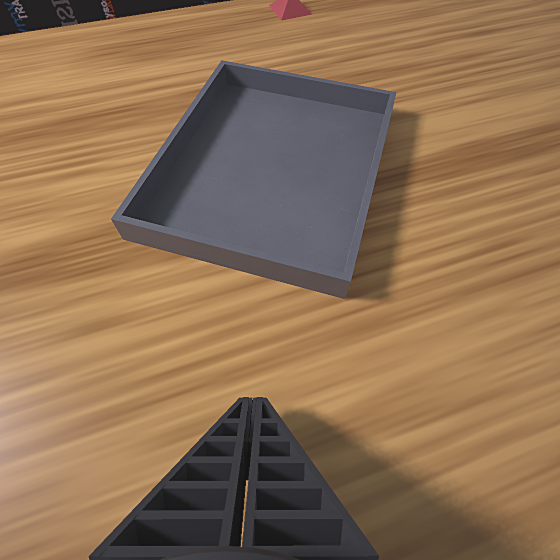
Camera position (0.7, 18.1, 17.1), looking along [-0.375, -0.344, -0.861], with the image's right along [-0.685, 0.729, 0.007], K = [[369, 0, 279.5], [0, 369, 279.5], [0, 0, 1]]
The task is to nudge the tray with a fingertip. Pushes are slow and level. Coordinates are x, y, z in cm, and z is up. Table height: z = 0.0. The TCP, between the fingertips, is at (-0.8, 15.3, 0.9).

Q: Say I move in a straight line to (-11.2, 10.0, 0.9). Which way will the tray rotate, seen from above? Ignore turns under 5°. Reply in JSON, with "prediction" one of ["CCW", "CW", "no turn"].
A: {"prediction": "CCW"}
